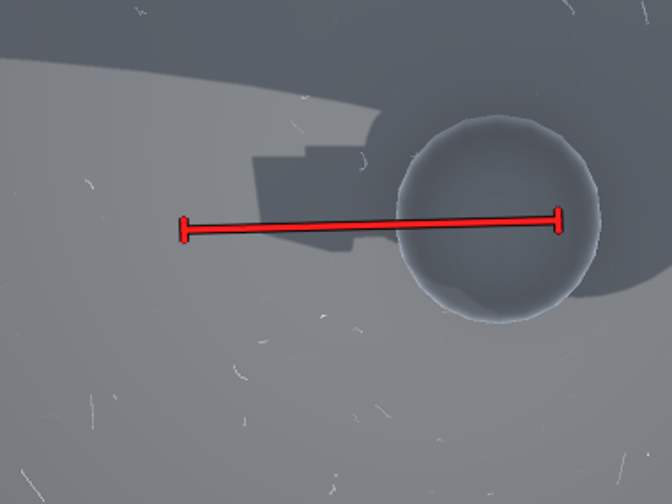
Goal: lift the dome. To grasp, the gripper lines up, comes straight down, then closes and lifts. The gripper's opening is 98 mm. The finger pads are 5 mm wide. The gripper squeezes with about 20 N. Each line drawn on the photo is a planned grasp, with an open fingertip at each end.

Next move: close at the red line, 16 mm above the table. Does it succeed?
No
